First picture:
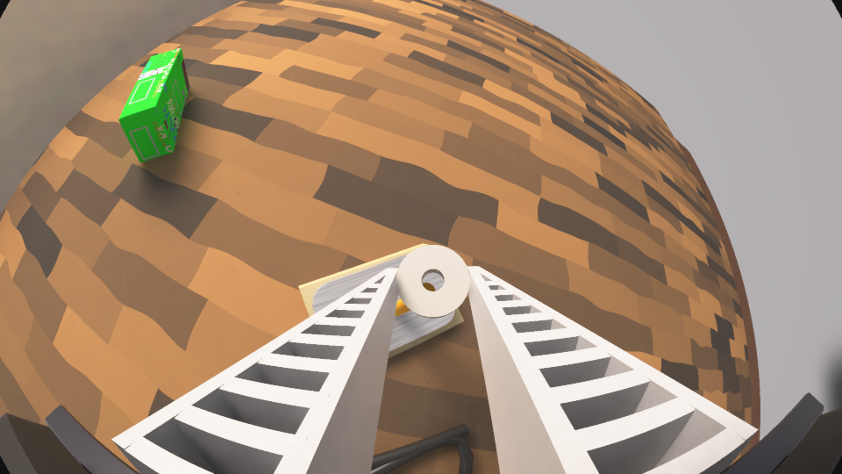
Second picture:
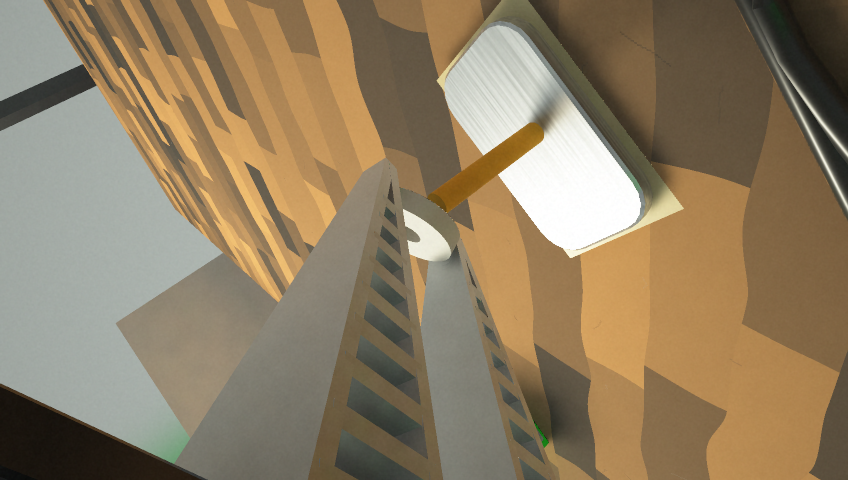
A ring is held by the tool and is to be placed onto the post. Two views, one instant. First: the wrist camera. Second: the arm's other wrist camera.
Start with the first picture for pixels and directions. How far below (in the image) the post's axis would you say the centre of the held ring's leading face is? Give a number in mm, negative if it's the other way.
-1.6
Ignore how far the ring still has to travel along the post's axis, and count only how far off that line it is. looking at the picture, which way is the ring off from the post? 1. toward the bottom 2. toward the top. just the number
2
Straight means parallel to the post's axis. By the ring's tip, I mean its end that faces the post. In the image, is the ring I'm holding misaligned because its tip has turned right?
Yes
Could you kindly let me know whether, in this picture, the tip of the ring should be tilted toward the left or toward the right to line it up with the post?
The tip should be tilted toward the left.
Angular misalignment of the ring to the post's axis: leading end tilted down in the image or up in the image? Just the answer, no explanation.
up
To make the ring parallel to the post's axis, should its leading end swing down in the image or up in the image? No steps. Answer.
down
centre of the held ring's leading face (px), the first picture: (432, 283)
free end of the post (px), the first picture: (427, 291)
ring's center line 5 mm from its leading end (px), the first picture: (432, 280)
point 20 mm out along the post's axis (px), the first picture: (450, 276)
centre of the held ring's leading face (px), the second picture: (417, 216)
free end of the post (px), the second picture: (436, 204)
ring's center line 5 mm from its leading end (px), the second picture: (407, 232)
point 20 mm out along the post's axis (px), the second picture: (379, 247)
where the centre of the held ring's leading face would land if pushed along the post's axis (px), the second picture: (432, 204)
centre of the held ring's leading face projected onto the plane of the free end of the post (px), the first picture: (427, 287)
